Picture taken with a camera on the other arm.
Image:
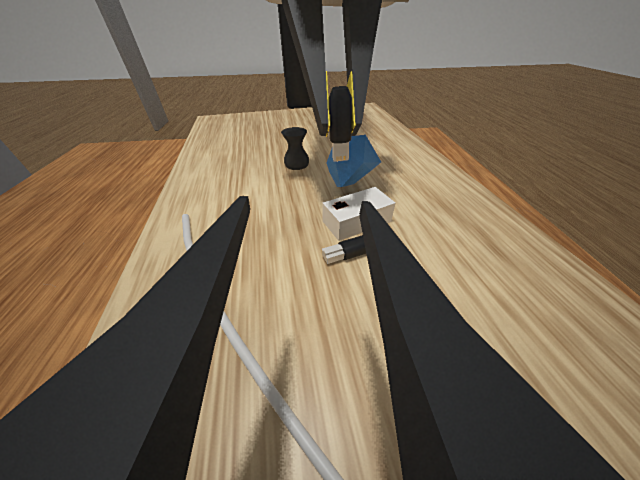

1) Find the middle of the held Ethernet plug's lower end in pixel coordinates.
(340, 159)
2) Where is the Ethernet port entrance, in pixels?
(340, 205)
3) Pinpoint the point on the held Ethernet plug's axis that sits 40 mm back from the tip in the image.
(340, 102)
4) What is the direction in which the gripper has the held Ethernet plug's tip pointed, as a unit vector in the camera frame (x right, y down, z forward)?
[0.06, 0.72, 0.70]
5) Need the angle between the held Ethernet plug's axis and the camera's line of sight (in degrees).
64°
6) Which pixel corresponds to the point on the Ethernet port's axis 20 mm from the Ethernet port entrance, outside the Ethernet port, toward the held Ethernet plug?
(341, 186)
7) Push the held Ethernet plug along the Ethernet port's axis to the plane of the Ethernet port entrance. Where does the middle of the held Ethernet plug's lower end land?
(338, 205)
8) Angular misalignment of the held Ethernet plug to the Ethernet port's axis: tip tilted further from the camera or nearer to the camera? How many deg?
Further, 1°
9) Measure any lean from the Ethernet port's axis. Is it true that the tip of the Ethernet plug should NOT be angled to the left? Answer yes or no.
no
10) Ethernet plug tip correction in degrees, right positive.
-3
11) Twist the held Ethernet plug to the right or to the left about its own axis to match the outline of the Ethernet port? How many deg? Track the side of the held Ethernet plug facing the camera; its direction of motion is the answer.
Can't tell exactly from this view: probably between 8° right and 39° right. A closer look or another angle would help.
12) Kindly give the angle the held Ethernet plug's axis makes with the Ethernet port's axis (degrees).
3°
